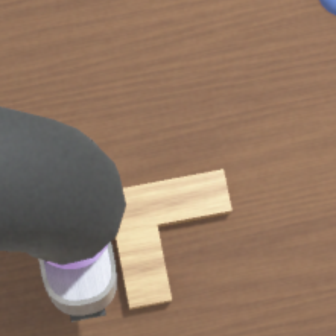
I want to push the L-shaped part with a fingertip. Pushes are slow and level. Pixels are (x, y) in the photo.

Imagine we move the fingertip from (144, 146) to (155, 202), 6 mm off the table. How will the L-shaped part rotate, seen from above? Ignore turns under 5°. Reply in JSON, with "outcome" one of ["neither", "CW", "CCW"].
{"outcome": "neither"}
